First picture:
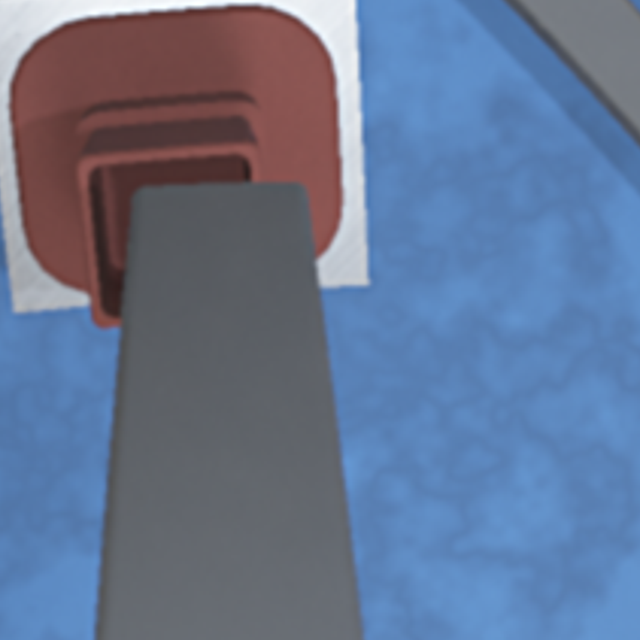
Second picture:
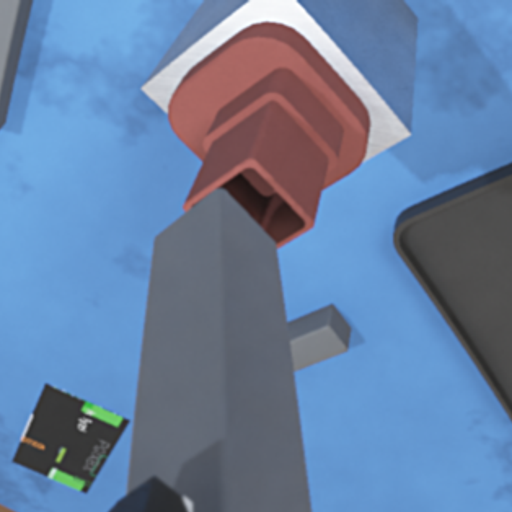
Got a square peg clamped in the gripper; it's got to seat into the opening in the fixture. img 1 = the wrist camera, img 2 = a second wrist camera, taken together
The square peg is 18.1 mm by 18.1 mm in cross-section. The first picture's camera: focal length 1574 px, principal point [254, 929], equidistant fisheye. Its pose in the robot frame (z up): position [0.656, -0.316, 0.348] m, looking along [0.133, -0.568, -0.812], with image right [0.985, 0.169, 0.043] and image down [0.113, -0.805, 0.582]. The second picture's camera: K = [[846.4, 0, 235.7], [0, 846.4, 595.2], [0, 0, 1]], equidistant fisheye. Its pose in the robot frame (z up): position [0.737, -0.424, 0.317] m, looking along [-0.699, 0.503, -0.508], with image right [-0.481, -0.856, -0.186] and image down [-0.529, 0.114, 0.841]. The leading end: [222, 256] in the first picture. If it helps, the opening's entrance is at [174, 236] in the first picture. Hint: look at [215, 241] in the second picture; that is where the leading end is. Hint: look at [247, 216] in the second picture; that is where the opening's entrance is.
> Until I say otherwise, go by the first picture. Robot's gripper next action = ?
Tilt the square peg's rear end 14.8 deg up in the image, pivoting on its leading end. Shift the square peg 5.2 mm left and 0.6 mm down in the image. Then push it straight in.
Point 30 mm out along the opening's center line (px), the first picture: [173, 290]
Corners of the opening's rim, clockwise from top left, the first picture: [86, 166], [250, 152], [260, 306], [101, 319]
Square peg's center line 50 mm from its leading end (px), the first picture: [227, 524]
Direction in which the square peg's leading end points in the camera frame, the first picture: [-0.02, -0.77, 0.64]
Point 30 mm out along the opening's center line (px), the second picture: [219, 300]
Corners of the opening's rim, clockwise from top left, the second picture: [187, 208], [250, 164], [309, 225], [244, 264]
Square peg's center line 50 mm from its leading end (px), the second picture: [217, 386]
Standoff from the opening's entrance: 15.9 mm
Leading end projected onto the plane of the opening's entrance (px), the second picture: [230, 200]
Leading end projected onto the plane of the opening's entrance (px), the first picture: [219, 230]
